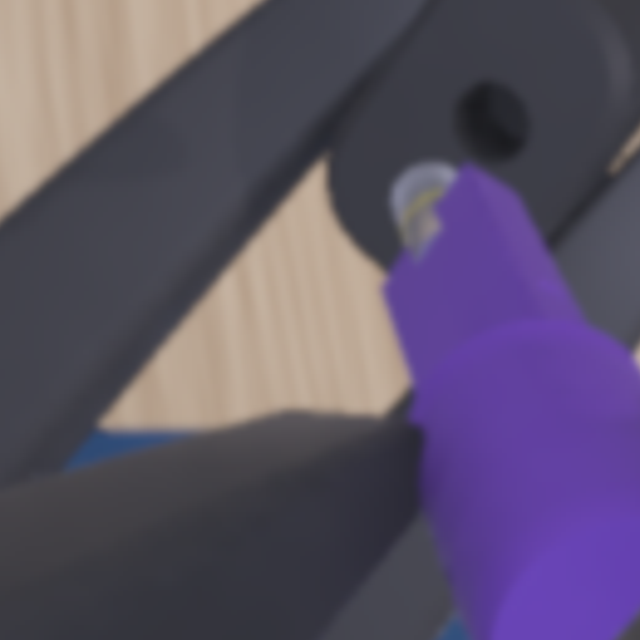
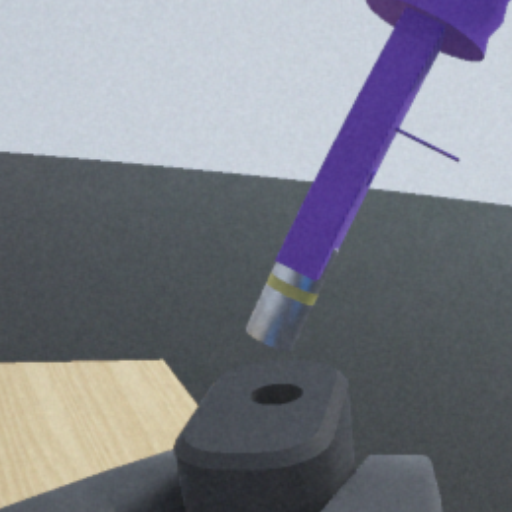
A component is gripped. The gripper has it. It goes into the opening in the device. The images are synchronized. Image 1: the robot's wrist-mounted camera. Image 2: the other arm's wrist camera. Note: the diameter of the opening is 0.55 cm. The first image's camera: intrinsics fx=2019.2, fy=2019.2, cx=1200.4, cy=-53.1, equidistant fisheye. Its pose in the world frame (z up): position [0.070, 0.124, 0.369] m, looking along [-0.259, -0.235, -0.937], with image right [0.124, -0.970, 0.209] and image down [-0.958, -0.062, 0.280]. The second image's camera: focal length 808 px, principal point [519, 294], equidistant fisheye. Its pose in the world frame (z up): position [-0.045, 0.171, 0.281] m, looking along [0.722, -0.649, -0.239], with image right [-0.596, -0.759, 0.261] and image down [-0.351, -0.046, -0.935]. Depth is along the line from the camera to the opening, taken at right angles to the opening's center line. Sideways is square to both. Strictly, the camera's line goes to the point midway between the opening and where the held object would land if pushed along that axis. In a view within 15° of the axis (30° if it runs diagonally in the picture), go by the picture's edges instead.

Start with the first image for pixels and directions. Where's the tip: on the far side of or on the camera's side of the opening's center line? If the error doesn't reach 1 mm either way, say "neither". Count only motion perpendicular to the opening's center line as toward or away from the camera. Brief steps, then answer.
The first image: tip at [429, 198], opening at [490, 123]
The second image: tip at [268, 340], opening at [276, 394]
Let g be the gap along the axis, d the offset away from the first image's camera, and s the offset downward in the first image
s ≈ 1.8 mm
In the first image it looks 5.8 mm out along the axis: 0.4 g + 0.92 d - 0.02 s = 5.8
In the second image it looks 5.0 mm out along the axis: 0.92 g - 0.32 d - 0.21 s = 5.0
Solving: g = 7.0 mm, d = 3.3 mm
=> Far side
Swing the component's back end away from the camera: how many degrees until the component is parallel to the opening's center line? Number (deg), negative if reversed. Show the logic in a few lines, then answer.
Tip at [429, 198]
30 mm back along its center line: [525, 418]
If it were straight, that would be at [210, 349]
The difference has a component of 181.2 px towards the camera
At about 17.4 px/mm, that's 181.2 / 17.4 = 10.4 mm
Its back end leans asin(10.4 / 30) = 20° that way, so its tip points away from the camera
=> 20
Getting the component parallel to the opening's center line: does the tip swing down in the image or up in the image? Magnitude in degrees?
22° down
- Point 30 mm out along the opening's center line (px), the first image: [296, 247]
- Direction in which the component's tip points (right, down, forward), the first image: [-0.49, -0.24, 0.84]
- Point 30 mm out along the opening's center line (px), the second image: [254, 87]
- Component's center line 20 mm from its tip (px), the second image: [363, 144]
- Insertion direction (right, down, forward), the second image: [0.00, 0.96, 0.28]
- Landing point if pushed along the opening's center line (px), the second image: [276, 409]
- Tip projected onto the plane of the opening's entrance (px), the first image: [468, 172]
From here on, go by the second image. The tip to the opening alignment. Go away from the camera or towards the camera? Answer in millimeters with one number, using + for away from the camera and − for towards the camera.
3.8
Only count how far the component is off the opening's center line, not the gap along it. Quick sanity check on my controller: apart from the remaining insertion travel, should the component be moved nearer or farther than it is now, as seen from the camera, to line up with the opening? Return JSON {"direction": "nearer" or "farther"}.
{"direction": "farther"}
